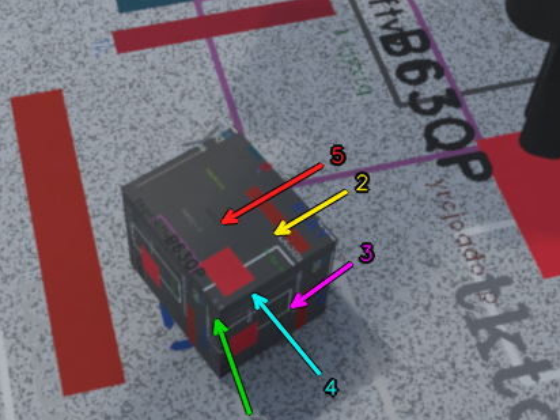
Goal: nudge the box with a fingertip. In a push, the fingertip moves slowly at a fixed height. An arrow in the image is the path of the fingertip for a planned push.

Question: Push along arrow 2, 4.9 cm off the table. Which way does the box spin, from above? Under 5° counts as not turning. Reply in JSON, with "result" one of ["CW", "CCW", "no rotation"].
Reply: {"result": "CW"}
